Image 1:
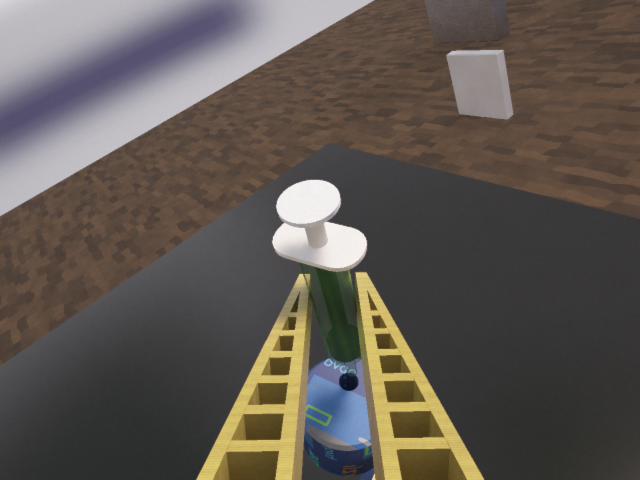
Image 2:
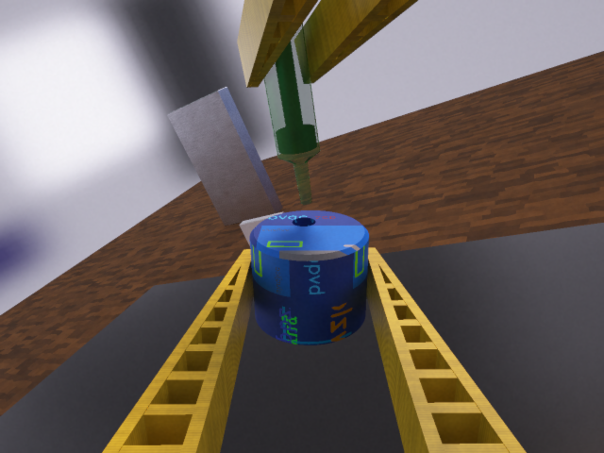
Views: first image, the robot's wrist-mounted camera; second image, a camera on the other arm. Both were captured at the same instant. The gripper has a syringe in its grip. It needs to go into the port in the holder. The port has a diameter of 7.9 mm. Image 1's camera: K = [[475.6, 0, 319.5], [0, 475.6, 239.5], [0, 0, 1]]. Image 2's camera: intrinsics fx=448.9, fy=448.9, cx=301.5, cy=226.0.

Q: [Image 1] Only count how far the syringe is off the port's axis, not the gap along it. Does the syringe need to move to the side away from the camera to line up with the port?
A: No

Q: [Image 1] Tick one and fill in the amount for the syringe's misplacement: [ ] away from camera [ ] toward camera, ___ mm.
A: Away from camera, 0.7 mm

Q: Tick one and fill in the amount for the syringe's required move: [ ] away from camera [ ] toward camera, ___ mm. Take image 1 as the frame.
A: Toward camera, 0.7 mm

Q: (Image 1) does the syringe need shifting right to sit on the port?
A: no

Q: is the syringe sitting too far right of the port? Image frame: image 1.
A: yes

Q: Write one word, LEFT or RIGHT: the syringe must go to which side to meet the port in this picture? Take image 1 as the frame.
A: LEFT

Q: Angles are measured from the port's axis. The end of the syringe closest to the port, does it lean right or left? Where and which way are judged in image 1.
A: It leans right.
